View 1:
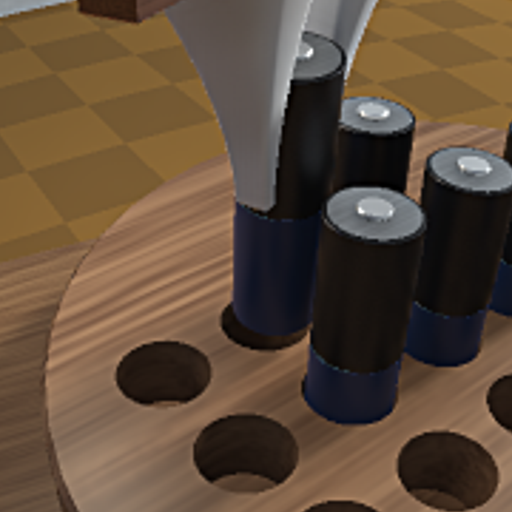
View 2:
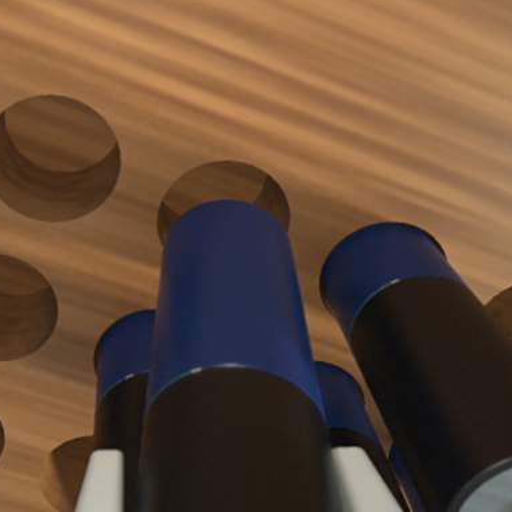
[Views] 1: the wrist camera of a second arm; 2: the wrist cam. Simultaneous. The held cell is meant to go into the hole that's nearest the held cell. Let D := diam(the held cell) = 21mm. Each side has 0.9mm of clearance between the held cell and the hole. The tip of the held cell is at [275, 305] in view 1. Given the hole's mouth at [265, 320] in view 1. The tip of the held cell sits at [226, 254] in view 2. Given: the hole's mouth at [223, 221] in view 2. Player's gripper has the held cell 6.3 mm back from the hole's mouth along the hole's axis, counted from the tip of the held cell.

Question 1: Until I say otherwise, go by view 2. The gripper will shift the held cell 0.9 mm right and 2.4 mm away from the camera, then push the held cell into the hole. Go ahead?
No. That move goes the wrong way. Swing the held cell's rear end 7° right and 2° towards the camera, pivoting on its leading end. Move the held cell 0.9 mm right and 2.4 mm towards the camera. Then guide it straight in.
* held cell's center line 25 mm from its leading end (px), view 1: [280, 228]
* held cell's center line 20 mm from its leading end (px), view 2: [230, 338]
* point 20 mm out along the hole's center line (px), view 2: [241, 288]
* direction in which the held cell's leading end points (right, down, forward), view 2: [0.10, -0.40, 0.91]
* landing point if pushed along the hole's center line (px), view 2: [221, 235]
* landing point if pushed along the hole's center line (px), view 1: [274, 324]
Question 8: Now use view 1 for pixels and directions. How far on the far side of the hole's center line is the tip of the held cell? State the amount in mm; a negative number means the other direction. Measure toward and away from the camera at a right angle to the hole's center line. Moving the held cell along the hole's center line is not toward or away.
-1.3
